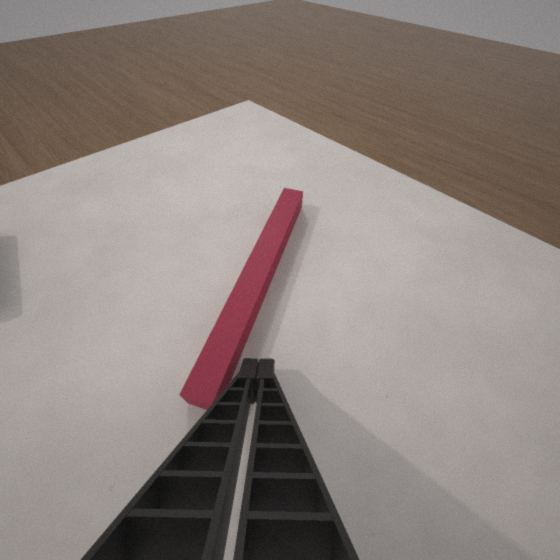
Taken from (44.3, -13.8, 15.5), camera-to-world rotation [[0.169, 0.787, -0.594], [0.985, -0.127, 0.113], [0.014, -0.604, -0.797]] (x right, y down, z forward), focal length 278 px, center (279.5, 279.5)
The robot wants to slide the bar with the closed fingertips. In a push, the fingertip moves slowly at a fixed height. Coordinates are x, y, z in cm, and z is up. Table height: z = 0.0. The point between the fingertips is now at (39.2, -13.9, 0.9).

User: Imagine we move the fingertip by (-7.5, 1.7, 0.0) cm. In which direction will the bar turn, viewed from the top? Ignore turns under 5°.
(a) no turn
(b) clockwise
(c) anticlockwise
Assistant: a

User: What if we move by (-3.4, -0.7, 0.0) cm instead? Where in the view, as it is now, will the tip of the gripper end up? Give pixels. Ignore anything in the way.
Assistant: (240, 315)

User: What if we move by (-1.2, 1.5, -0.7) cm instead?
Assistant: (283, 350)

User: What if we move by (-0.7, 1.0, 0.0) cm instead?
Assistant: (275, 354)
